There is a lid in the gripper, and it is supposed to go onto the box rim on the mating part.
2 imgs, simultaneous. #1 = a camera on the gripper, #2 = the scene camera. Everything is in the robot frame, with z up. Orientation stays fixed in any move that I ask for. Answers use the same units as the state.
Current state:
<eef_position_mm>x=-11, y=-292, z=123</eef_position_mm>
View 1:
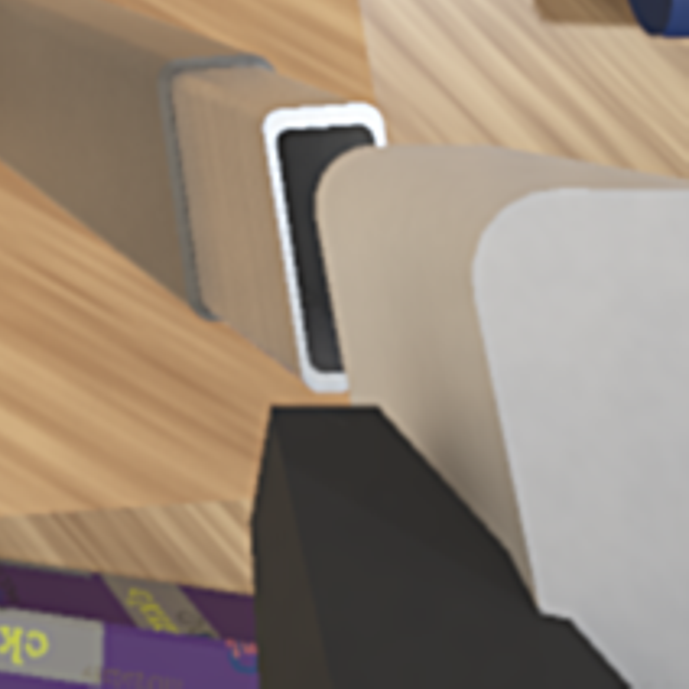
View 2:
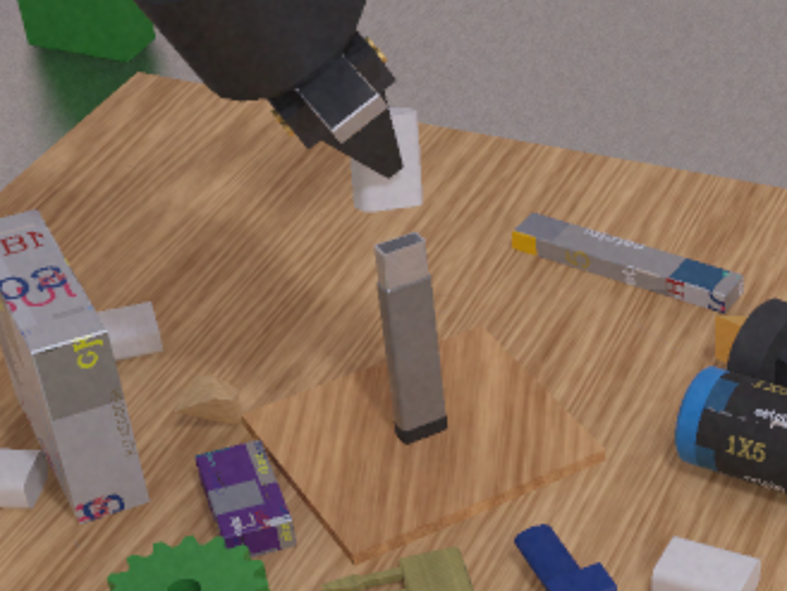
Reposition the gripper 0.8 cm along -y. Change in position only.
x=0, y=-8, z=0
